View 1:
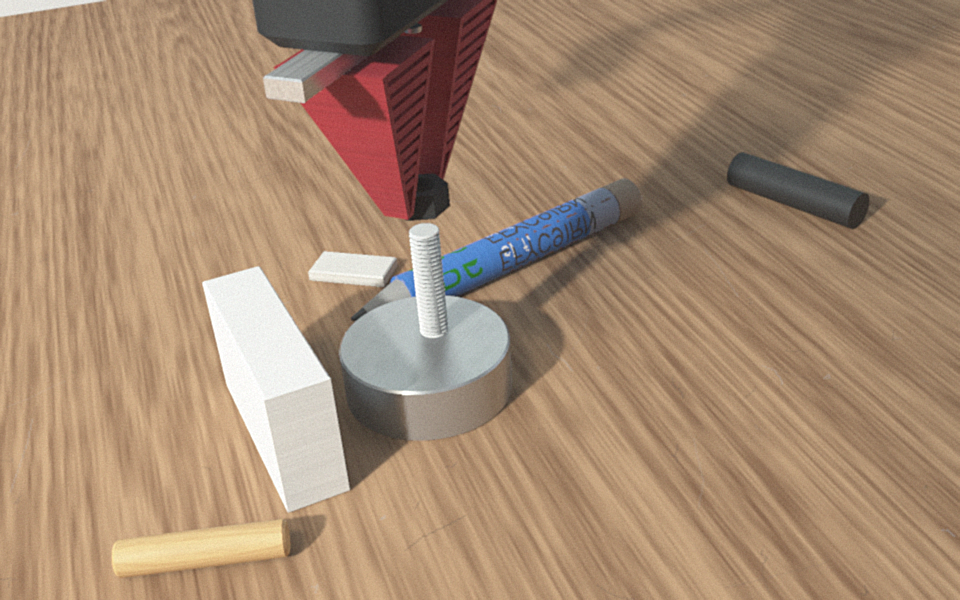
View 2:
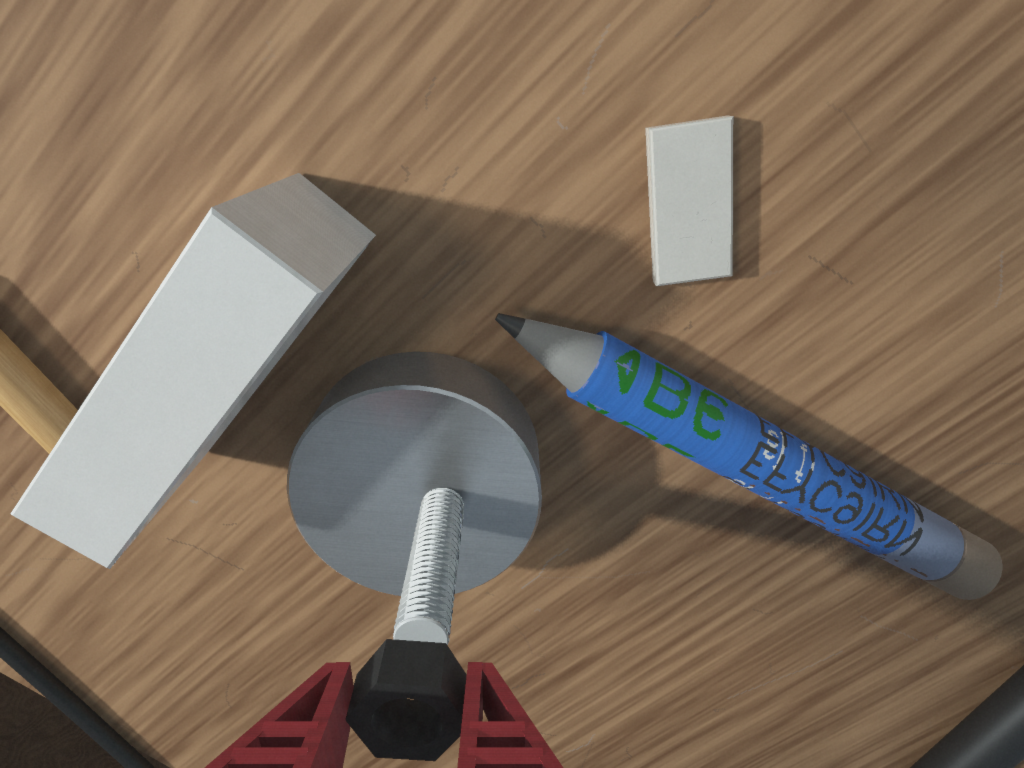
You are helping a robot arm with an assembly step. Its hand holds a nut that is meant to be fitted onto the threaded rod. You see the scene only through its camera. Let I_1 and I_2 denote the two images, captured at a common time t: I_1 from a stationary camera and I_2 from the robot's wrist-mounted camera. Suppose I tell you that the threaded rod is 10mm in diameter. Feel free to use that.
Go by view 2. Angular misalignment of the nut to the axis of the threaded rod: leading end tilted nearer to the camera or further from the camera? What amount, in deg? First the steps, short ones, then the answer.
If it were straight, the nut would be seen about 50° from end-on
It's seen about 49° from end-on
Its rear end leans 50 - 49 = 1° nearer to the camera, so its leading end points further from the camera
=> 1° further
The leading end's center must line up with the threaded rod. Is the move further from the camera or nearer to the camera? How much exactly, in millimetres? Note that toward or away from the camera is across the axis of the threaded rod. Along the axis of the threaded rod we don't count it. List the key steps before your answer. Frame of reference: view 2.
View 2: leading end at x=414, y=676, threaded rod at x=420, y=639
View 1: leading end at x=421, y=208, threaded rod at x=424, y=230
Let g be the gap along the axis, d the offset away from view 2's camera, and s the offset to the right in view 2
s ≈ 0.0 mm
In view 2 it looks 5.6 mm out along the axis: 0.73 g + 0.68 d = 5.6
In view 1 it looks 6.8 mm out along the axis: 0.88 g - 0.3 d + 0.37 s = 6.8
Solving: g = 7.7 mm, d = 0.0 mm
=> 0.0 mm
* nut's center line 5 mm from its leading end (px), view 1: x=420, y=194
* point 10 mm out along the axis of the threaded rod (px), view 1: x=421, y=202
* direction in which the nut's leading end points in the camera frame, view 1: [0.07, 0.84, 0.53]
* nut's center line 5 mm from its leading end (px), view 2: x=410, y=703
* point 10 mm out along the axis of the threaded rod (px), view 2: x=412, y=689
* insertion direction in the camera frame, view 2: [0.00, -0.42, 0.91]
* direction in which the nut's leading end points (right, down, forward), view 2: [-0.01, -0.41, 0.91]
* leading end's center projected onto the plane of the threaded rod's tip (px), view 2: x=420, y=639
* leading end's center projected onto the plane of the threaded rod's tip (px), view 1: x=423, y=229
